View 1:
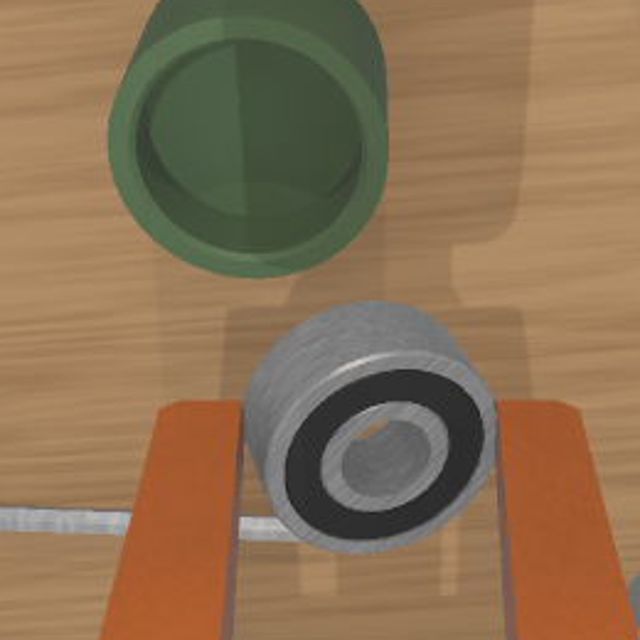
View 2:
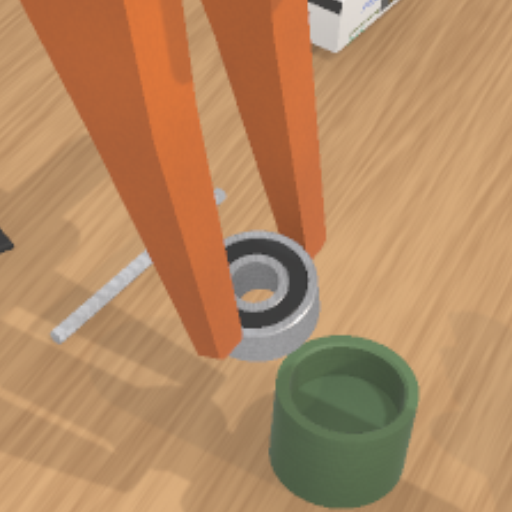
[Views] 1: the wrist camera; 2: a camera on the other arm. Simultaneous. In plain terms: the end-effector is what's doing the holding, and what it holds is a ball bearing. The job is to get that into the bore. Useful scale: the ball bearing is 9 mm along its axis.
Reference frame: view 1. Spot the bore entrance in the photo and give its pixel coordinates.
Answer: (248, 156)
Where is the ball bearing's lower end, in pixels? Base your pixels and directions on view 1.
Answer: (356, 403)
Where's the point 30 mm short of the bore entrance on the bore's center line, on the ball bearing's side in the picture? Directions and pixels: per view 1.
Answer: (218, 312)
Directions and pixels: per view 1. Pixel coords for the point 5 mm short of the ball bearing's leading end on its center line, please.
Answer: (372, 433)
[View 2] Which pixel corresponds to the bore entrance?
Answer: (348, 386)
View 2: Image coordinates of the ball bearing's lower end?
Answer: (259, 308)
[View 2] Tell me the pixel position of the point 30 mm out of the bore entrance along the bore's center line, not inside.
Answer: (366, 271)
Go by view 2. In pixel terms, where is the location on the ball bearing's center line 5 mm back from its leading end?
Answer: (257, 293)
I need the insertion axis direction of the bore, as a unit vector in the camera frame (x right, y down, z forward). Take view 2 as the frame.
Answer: [-0.12, 0.67, 0.73]
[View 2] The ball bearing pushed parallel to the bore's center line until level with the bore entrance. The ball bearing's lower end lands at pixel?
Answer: (252, 389)
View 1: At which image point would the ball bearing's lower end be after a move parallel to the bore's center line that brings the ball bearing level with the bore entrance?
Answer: (358, 286)
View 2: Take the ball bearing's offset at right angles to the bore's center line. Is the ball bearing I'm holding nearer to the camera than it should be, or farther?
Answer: It's nearer than it should be.
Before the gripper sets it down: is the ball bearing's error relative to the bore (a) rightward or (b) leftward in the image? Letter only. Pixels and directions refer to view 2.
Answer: b
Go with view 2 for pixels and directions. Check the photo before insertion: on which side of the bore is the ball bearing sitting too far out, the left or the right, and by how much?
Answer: The left, 17.9 mm
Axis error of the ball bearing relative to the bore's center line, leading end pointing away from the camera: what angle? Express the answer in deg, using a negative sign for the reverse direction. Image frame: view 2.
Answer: 16
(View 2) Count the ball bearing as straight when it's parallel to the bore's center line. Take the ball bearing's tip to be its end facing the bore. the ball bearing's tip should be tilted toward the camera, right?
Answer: yes
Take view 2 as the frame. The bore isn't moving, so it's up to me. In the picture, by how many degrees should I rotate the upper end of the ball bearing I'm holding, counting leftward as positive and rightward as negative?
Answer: -6°
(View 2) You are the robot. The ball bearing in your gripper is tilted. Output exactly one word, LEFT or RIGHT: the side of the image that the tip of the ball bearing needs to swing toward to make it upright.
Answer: LEFT
